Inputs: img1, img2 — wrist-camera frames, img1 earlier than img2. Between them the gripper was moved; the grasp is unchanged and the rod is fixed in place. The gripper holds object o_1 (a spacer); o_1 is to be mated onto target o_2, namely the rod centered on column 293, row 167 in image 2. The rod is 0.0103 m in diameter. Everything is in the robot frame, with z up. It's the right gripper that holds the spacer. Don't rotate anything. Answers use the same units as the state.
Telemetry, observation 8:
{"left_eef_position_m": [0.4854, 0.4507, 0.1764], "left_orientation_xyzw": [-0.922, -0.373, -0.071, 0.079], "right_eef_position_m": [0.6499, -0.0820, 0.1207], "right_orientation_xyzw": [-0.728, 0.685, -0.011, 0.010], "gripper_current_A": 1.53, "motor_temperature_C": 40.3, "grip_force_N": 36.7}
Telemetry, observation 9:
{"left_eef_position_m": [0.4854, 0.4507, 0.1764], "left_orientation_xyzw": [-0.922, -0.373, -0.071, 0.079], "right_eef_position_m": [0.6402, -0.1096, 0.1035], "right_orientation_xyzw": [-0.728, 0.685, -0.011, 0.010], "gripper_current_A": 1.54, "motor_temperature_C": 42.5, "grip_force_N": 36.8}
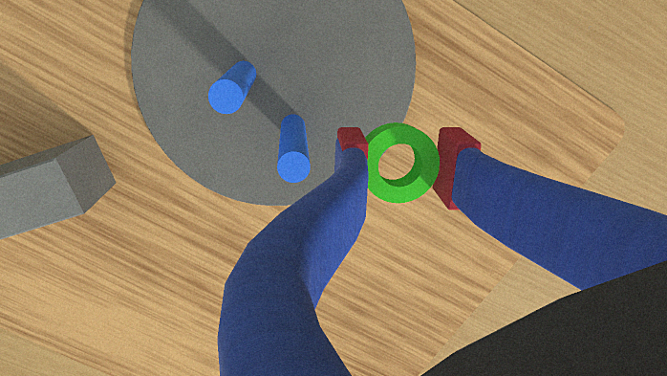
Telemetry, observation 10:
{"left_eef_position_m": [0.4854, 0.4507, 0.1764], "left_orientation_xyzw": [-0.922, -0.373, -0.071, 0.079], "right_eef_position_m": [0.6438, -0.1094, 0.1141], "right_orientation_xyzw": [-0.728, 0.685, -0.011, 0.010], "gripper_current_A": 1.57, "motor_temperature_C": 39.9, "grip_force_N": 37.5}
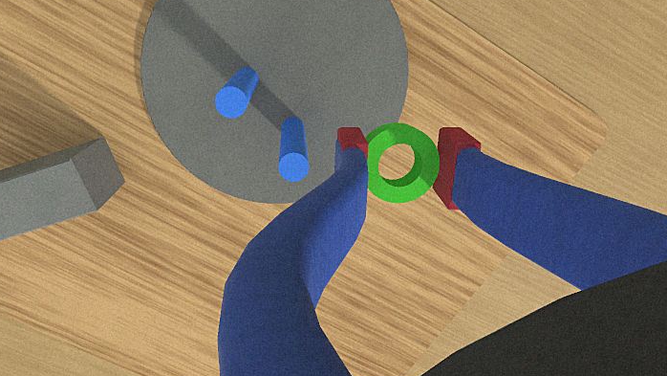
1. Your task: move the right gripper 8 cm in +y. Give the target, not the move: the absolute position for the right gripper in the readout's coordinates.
[0.6438, -0.0294, 0.1141]

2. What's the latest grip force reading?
37.5 N
